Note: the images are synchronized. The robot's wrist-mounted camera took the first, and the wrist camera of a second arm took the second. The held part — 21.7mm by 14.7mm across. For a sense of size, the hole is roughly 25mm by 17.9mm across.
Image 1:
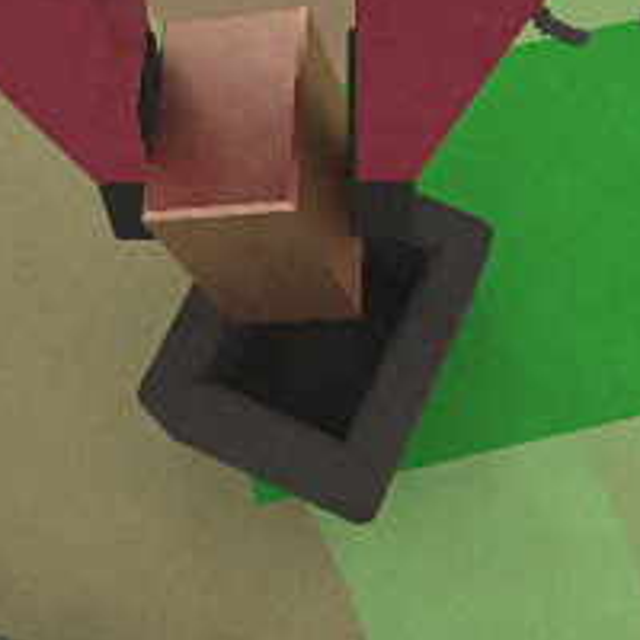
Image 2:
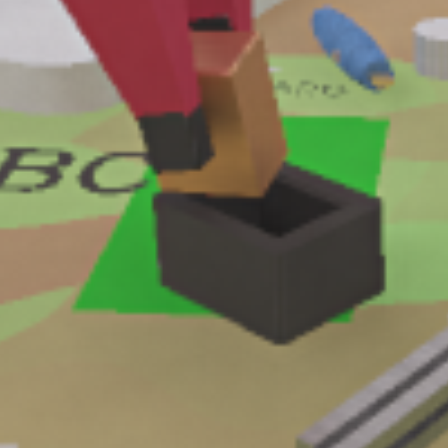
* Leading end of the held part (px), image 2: [225, 174]
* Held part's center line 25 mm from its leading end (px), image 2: [196, 65]
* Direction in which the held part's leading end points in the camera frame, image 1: [0.23, 0.38, 0.89]
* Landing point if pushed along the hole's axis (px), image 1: [304, 249]
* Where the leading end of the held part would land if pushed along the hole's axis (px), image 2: [227, 197]
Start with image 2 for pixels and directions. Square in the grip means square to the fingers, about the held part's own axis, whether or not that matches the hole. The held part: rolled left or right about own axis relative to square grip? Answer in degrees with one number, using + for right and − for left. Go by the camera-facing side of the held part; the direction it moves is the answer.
-2
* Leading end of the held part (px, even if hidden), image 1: [301, 234]
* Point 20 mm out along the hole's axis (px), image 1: [311, 256]
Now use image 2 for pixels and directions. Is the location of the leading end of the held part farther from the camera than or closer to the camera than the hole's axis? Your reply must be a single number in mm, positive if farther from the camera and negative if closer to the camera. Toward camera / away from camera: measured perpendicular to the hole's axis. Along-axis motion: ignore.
1
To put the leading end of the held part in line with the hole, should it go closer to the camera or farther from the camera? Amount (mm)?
Closer, 1 mm
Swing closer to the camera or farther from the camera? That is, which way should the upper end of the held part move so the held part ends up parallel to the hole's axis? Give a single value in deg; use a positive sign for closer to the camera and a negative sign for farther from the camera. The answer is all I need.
-9
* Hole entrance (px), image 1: [318, 312]
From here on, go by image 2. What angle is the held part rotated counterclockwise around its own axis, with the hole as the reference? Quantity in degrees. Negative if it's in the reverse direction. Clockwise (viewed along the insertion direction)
23
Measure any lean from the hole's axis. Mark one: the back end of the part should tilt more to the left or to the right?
right
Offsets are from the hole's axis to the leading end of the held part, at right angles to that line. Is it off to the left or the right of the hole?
left
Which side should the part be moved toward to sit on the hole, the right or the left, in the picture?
right
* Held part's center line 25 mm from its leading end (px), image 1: [235, 125]
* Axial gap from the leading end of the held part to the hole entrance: 5 mm
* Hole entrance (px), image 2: [266, 199]
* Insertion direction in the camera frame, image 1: [0.02, 0.31, 0.95]
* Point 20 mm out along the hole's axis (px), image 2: [262, 104]
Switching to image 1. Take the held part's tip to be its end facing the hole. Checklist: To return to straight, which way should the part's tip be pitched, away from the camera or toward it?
The tip should be pitched 7° away from the camera.
